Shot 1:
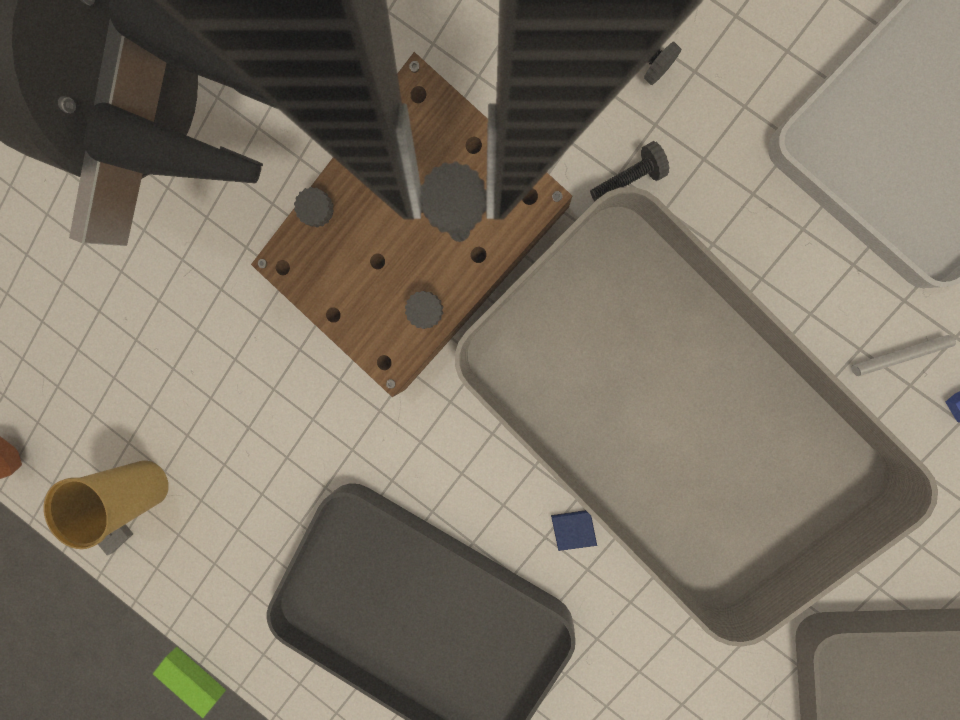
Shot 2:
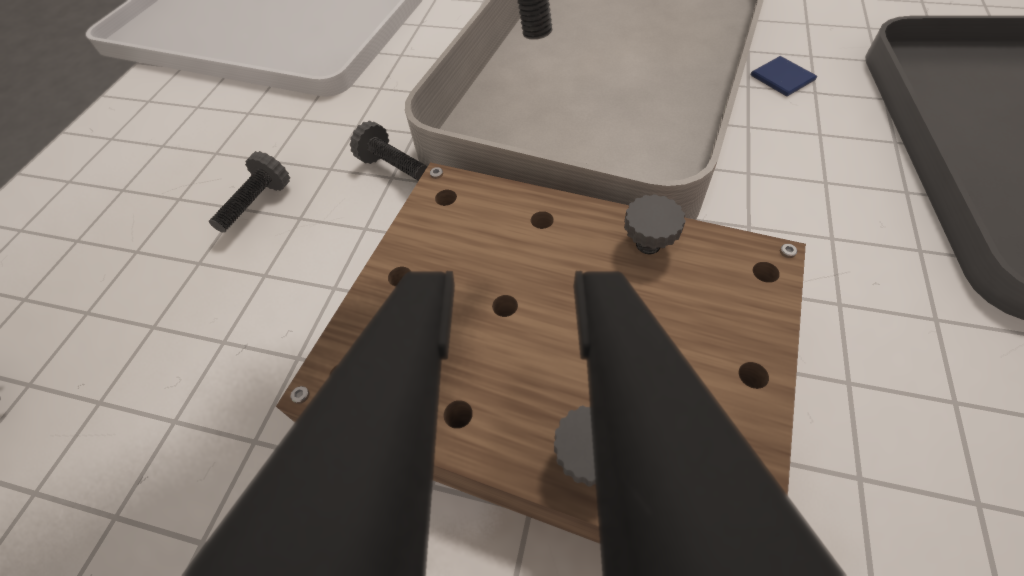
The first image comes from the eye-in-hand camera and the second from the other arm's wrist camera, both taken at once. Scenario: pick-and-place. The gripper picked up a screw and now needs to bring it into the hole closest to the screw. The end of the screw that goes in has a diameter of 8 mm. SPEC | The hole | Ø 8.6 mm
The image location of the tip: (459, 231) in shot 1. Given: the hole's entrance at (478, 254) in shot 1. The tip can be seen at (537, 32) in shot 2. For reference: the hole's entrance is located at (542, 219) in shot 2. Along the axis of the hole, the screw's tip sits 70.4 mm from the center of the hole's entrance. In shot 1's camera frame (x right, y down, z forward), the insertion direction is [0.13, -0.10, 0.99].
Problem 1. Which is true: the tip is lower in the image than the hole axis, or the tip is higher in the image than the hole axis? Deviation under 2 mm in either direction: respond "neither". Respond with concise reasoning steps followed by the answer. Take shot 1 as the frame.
Tip at (459, 231), hole at (478, 254)
Gap along the axis ≈ 70.4 mm
Pushed straight in, it lands at (482, 256)
Its miss has a component of 1.8 px down in the image
Scale that way ≈ 1.93 px/mm
Offset = 1.8 / 1.93 = 0.9 mm
Answer: neither
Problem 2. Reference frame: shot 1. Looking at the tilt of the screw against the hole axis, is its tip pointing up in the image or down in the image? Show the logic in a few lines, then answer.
Tip at (459, 231)
30 mm back along its center line: (454, 205)
If it were straight, that would be at (442, 212)
The difference has a component of 7.4 px up in the image
At about 3.43 px/mm, that's 7.4 / 3.43 = 2.2 mm
Its back end leans asin(2.2 / 30) = 4° that way, so its tip points down in the image
Answer: Down
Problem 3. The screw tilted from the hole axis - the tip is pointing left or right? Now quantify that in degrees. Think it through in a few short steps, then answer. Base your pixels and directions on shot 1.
Tip at (459, 231)
30 mm back along its center line: (454, 205)
If it were straight, that would be at (442, 212)
The difference has a component of 12.5 px right
At about 3.27 px/mm, that's 12.5 / 3.27 = 3.8 mm
Its back end leans asin(3.8 / 30) = 7° that way, so its tip points left
Answer: Left, 7 degrees
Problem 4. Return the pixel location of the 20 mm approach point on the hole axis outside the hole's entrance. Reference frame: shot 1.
(473, 249)
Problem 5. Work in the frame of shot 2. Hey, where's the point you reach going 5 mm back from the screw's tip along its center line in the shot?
(535, 13)
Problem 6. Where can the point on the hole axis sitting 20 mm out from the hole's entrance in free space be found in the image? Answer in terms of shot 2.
(541, 180)
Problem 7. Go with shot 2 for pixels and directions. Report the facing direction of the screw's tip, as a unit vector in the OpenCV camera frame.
[0.17, 0.62, 0.76]
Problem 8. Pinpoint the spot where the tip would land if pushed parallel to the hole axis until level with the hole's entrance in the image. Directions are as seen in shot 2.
(541, 215)
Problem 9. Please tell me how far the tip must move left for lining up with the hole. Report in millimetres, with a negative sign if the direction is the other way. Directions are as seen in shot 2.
0.0
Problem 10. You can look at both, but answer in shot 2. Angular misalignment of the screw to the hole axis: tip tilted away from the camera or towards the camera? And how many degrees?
Towards, 5 degrees
